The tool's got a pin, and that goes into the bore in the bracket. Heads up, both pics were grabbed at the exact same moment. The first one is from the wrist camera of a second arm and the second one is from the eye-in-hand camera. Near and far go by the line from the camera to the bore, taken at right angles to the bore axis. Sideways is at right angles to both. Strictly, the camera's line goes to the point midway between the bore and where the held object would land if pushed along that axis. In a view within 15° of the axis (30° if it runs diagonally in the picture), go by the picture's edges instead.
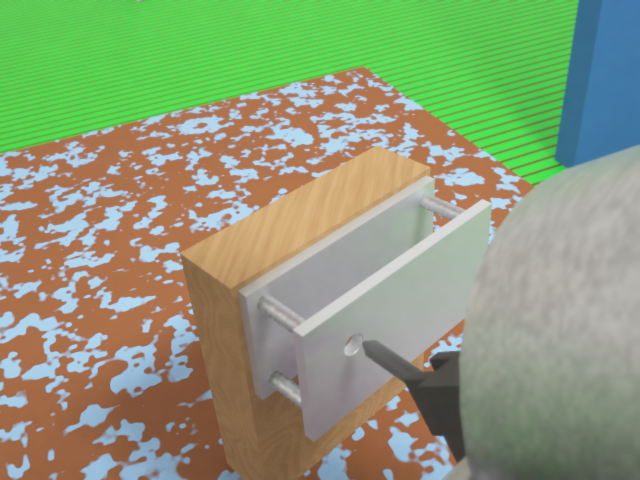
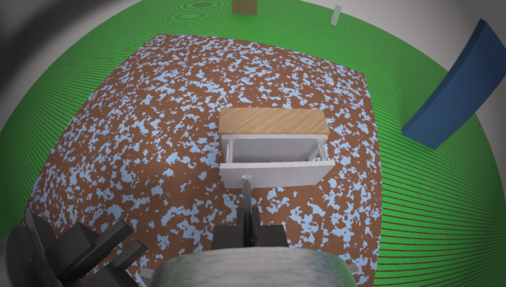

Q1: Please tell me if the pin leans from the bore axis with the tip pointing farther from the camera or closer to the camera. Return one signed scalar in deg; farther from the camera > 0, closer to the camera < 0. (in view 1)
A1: 1
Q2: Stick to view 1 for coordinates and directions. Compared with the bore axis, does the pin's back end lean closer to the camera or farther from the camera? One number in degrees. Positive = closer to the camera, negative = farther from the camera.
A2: 1
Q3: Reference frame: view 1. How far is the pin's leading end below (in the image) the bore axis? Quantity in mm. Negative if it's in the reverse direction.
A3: -2
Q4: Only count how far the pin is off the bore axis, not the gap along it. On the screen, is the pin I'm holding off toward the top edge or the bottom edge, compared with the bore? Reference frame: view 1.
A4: top
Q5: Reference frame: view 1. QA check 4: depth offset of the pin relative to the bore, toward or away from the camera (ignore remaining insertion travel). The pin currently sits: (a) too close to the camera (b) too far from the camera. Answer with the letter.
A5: a
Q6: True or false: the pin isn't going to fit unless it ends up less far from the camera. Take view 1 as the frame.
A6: False
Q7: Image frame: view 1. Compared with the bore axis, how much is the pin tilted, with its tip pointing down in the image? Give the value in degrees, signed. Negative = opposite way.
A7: -1
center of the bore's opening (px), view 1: (353, 344)
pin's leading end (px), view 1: (363, 342)
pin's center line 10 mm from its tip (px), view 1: (390, 361)
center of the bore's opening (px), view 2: (246, 176)
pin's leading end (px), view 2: (247, 180)
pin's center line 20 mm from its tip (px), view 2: (247, 208)
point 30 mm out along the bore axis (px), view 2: (248, 218)
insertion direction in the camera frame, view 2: [-0.04, -0.85, 0.53]
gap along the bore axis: 4 mm
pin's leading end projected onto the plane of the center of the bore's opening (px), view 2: (246, 175)
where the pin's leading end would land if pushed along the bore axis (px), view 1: (353, 336)
